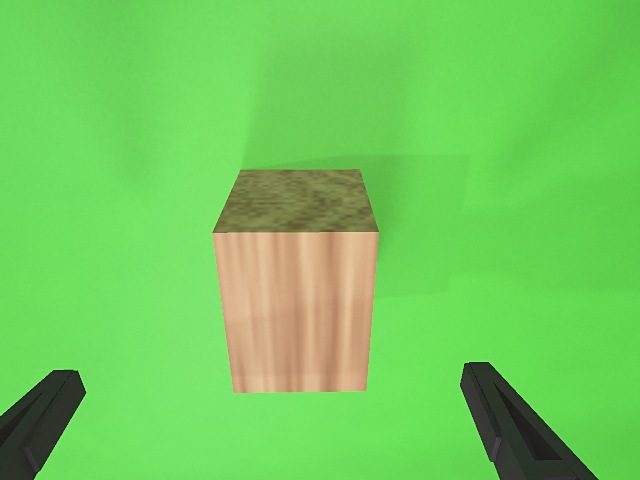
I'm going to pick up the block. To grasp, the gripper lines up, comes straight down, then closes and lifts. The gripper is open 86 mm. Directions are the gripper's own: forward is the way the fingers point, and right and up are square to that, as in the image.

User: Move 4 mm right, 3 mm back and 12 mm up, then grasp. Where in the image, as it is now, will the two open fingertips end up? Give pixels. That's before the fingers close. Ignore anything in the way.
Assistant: (80, 350) and (493, 342)

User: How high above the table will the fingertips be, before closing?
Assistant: 43 mm

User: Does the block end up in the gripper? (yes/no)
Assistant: no
